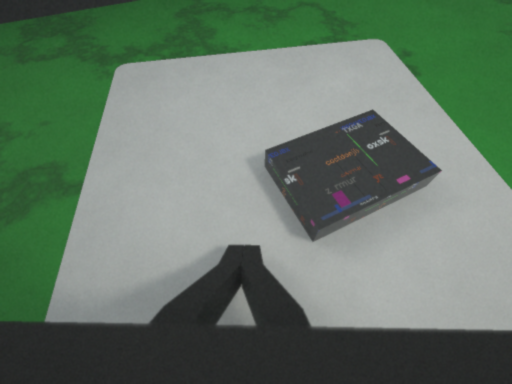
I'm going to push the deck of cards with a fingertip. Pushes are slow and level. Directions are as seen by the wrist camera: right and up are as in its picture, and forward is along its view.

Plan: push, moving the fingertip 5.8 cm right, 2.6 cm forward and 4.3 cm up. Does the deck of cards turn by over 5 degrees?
No

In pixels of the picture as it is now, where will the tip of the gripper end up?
(331, 182)

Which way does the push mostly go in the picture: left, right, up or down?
right

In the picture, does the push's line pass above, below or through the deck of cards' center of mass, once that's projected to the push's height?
Through it

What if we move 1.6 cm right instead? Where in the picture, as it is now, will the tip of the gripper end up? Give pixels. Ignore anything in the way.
(272, 254)

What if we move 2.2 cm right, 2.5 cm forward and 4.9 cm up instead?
(278, 173)

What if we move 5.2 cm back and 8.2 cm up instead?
(237, 65)
